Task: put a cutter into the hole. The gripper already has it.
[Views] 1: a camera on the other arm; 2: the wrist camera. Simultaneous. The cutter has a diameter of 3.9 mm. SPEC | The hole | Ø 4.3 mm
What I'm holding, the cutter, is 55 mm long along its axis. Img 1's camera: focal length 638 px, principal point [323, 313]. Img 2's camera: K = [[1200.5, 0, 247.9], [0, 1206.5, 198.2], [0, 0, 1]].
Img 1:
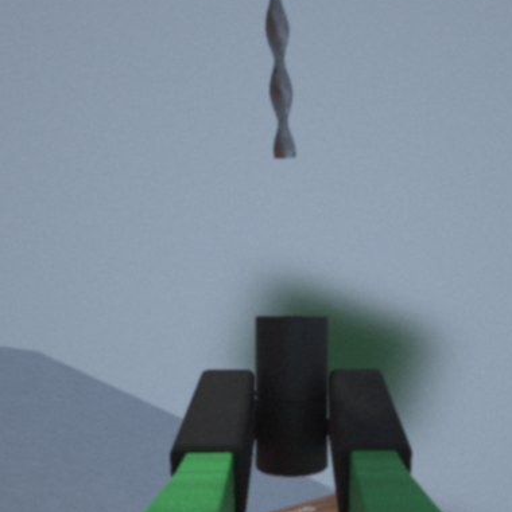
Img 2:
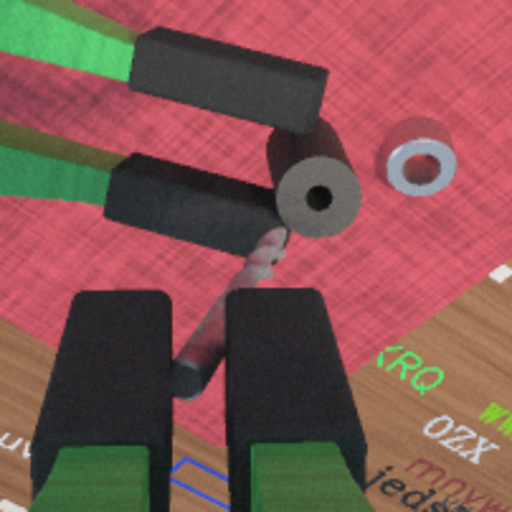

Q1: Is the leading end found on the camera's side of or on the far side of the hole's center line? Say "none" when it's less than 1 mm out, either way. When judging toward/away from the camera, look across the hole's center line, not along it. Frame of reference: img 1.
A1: camera's side
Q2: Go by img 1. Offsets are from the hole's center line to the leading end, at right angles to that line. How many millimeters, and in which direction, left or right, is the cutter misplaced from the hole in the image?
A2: 1.2 mm, left
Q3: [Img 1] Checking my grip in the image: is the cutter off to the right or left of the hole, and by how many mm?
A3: Left, 1.2 mm
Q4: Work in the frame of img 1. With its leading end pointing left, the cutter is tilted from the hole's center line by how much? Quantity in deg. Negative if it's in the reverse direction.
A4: -3.3
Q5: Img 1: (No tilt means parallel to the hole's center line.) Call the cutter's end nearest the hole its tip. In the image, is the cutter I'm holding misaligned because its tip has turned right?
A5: Yes
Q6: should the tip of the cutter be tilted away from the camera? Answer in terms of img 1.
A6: no
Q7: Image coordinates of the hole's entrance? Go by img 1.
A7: [291, 316]
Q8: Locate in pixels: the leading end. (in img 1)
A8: [285, 158]
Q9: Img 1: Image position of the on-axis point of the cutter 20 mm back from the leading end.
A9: [277, 32]
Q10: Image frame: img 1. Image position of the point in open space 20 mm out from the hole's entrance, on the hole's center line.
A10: [291, 208]
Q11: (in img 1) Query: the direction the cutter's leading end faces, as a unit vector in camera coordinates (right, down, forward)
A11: [0.05, 0.97, 0.25]
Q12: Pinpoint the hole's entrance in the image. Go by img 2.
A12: [319, 198]
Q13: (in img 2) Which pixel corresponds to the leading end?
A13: [277, 239]
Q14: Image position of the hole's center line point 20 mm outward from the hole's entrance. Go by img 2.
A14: [333, 242]
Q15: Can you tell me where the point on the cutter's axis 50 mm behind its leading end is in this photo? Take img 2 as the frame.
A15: [195, 364]
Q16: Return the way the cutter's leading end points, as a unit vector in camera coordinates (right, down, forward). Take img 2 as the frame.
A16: [0.18, -0.20, 0.96]
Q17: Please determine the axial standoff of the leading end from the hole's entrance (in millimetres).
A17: 27.1 mm
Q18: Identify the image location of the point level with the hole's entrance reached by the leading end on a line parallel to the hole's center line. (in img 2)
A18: [265, 180]
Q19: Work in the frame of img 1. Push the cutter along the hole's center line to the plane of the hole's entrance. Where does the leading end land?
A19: [285, 316]
